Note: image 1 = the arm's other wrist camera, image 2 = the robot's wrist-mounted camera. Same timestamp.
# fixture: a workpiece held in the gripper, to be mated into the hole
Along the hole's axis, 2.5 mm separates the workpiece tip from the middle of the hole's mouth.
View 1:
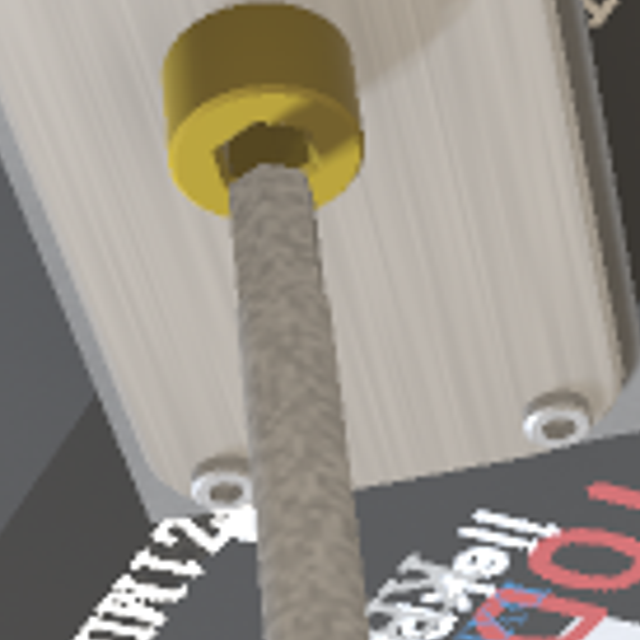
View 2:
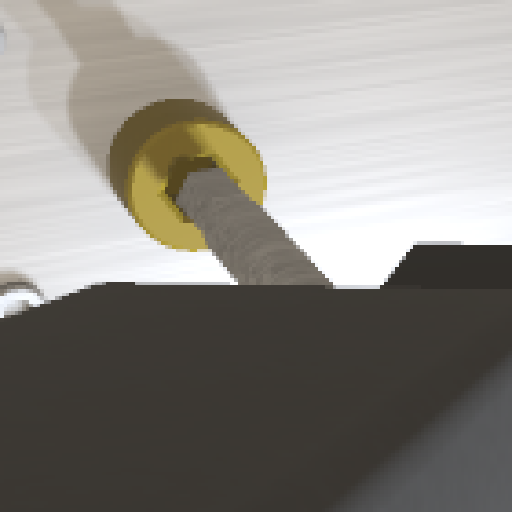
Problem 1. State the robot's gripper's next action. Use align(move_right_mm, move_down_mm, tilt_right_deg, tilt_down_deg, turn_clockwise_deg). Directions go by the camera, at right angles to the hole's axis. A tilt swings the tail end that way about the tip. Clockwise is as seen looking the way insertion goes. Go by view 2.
align(-0.1, 0.0, 0, 0, 0)
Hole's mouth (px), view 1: x=267, y=159
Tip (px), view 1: x=270, y=189
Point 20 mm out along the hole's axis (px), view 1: x=293, y=408
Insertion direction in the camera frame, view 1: [-0.09, -0.72, 0.68]
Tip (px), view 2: x=207, y=195
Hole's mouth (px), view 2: x=198, y=187
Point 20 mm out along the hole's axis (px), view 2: x=260, y=256
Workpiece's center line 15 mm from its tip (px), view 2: x=252, y=246
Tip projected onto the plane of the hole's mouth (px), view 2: x=200, y=187
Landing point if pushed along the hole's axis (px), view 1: x=267, y=160
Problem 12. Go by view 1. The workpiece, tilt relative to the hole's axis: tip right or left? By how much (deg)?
0.0°
